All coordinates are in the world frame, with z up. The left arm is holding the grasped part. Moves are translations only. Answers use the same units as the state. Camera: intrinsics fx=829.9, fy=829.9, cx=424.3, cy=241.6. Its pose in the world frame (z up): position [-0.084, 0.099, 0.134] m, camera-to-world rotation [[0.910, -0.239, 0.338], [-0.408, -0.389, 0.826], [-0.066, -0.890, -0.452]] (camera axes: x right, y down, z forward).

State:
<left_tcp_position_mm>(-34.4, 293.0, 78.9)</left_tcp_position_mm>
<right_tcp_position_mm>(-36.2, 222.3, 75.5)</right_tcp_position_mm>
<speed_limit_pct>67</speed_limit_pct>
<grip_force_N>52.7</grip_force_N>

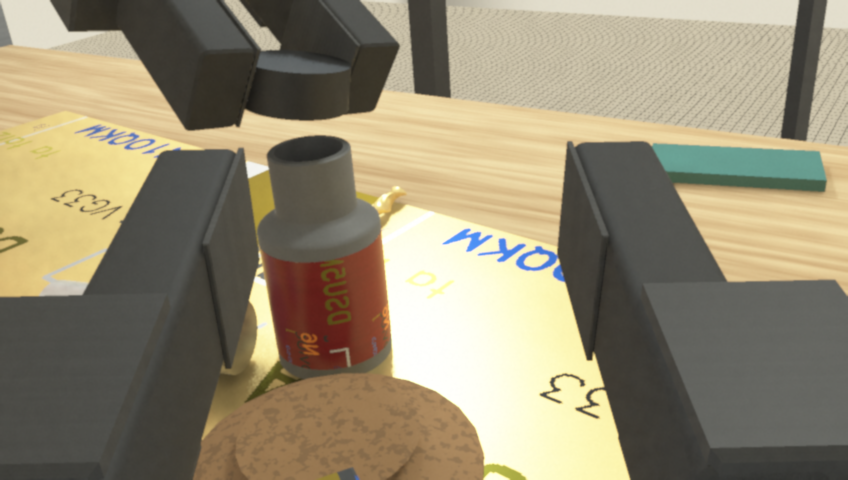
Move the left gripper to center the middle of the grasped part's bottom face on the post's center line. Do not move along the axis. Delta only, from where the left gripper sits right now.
(2.6, 2.0, 0.0)

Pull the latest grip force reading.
52.7 N
